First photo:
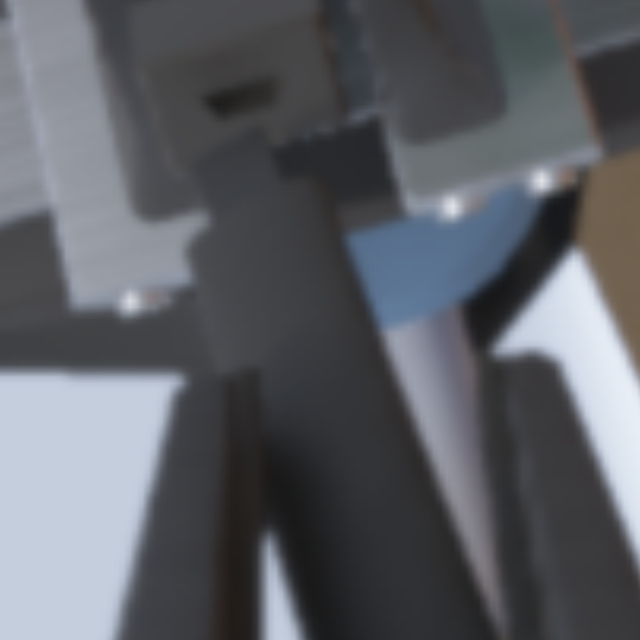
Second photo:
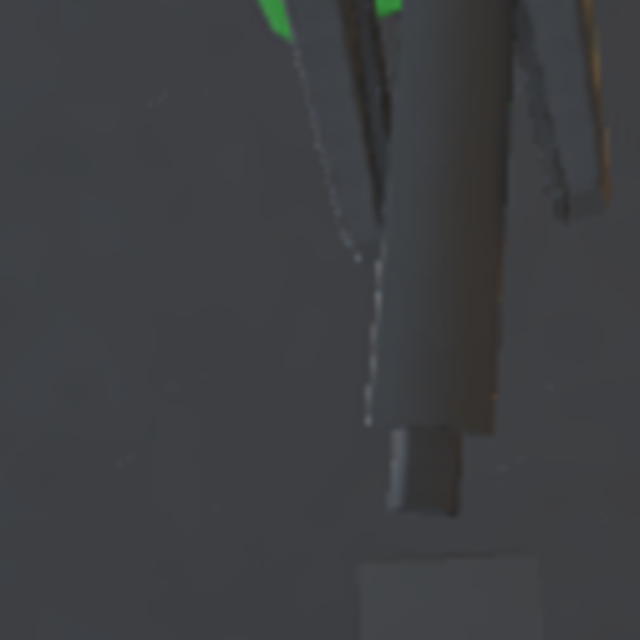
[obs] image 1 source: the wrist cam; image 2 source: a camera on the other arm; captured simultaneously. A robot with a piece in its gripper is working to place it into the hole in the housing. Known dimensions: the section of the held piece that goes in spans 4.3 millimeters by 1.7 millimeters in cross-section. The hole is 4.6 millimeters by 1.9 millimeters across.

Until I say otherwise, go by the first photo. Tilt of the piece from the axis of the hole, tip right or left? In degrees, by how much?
Left, 7°
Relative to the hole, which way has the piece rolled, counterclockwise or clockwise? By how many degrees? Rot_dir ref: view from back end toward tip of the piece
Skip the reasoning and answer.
Counterclockwise, 10°
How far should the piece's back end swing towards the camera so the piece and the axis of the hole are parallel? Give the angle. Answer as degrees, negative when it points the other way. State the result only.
+5
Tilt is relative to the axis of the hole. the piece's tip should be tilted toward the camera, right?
no
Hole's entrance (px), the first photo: (245, 98)
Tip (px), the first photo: (231, 151)
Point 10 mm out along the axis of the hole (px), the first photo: (265, 223)
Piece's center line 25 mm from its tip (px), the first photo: (366, 546)
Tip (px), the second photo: (425, 511)
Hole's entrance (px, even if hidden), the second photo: (448, 568)
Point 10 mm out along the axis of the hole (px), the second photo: (440, 407)
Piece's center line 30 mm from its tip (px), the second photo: (455, 58)
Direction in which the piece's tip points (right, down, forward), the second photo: [-0.07, 0.92, -0.38]
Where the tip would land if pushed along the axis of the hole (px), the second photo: (428, 567)
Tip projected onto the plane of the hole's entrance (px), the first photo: (225, 111)
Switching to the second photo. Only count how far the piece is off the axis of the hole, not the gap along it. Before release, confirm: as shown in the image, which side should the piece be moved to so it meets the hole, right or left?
Right
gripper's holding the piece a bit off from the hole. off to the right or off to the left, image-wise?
to the left
